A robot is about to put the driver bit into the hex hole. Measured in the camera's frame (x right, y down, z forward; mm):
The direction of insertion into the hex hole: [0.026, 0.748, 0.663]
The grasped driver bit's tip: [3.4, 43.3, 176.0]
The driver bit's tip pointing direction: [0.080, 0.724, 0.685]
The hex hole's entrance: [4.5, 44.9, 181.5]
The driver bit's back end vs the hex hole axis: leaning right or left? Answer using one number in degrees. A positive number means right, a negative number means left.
-3
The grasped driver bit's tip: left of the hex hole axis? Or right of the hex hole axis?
Left
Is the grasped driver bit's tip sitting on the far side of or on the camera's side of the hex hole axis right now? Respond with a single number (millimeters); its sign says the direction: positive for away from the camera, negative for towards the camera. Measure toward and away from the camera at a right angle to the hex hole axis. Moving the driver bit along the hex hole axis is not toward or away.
-3
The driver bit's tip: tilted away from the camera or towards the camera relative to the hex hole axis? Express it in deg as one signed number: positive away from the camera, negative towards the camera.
2
